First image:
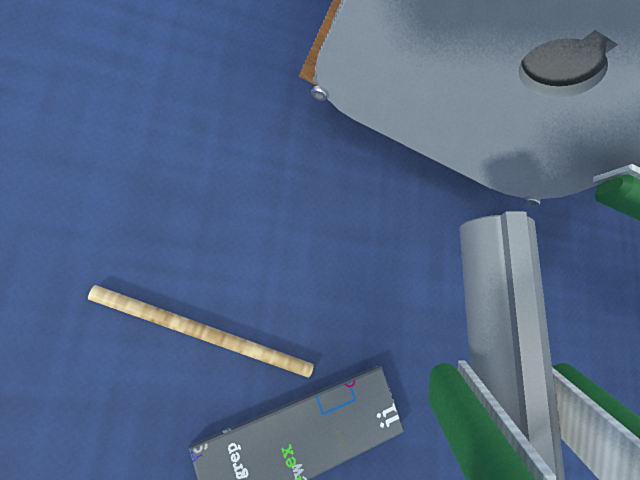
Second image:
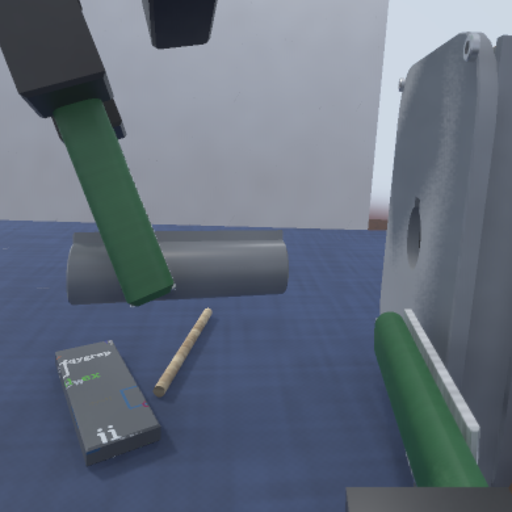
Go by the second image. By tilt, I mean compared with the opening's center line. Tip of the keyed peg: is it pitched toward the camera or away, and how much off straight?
Away, 19°

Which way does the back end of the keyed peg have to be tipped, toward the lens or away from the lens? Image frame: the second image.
Away from the lens

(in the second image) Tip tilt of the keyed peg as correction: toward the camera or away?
As correction, the tip should be tilted 19° toward the camera.

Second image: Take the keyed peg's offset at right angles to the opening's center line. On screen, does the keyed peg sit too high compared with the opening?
No

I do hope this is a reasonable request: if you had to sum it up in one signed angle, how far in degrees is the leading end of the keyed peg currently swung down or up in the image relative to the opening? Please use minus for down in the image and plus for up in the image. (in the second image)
+6°

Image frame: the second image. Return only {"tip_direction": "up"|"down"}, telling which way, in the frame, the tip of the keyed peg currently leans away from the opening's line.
{"tip_direction": "up"}

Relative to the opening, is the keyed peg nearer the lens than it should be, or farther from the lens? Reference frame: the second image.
Farther
